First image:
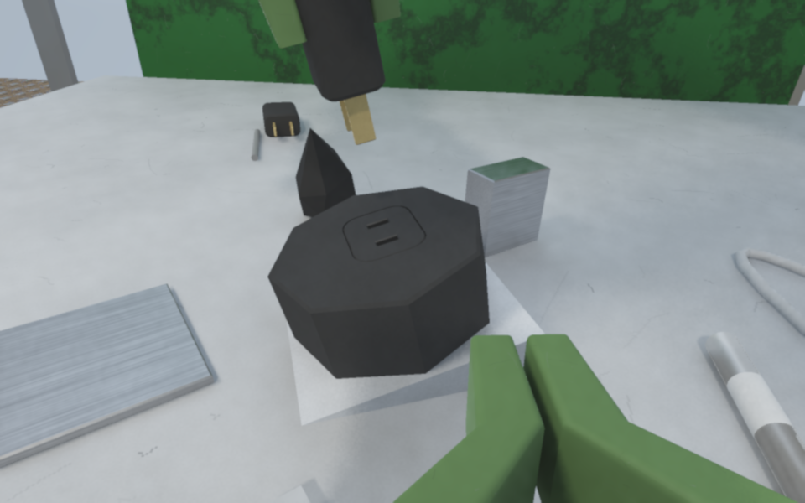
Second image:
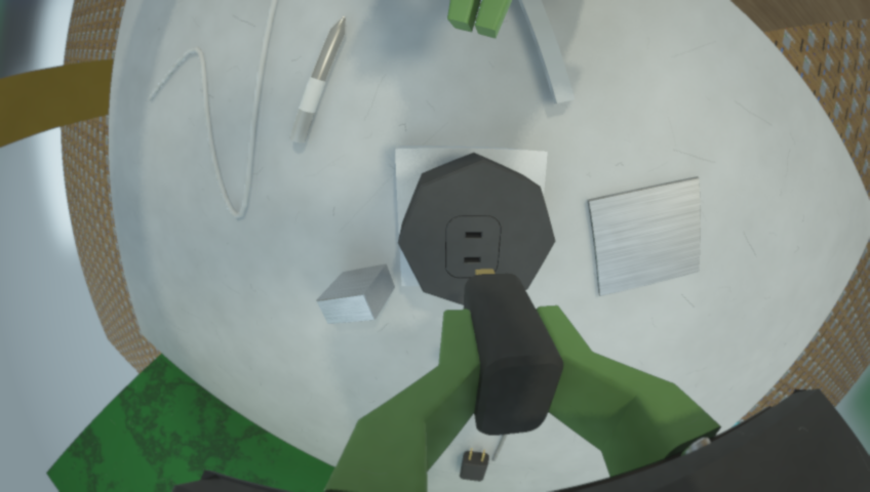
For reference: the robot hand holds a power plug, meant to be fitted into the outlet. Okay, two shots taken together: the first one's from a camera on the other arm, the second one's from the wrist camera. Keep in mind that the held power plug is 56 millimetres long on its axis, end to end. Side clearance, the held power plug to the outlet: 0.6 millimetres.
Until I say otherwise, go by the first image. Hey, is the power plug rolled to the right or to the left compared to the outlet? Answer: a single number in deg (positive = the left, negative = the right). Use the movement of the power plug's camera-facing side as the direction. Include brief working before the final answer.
Across its leading end, its midline runs from (351, 138) to (370, 132)
Matched to the outlet, that would run from (351, 138) to (370, 132)
So it's rolled about 0°
Answer: 0

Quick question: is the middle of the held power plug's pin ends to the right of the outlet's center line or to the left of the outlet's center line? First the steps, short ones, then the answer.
Leading end at (361, 135), outlet at (382, 231)
Gap along the axis ≈ 35.5 mm
Pushed straight in, it lands at (385, 231)
Its miss has a component of 3.3 px to the right
Scale that way ≈ 2.87 px/mm
Offset = 3.3 / 2.87 = 1.1 mm
Answer: Right
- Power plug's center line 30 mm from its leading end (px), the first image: (335, 32)
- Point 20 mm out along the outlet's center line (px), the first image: (369, 180)
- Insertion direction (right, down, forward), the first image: [0.20, 0.81, 0.55]
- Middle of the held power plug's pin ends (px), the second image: (482, 286)
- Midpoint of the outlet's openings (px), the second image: (472, 248)
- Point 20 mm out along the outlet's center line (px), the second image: (479, 267)
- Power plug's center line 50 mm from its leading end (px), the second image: (514, 386)
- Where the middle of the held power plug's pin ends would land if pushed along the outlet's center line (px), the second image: (470, 247)

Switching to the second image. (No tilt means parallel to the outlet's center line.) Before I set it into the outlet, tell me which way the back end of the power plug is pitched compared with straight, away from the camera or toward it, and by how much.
Toward the camera by 2°

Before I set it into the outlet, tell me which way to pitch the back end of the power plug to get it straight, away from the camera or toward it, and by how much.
Away from the camera by 2°
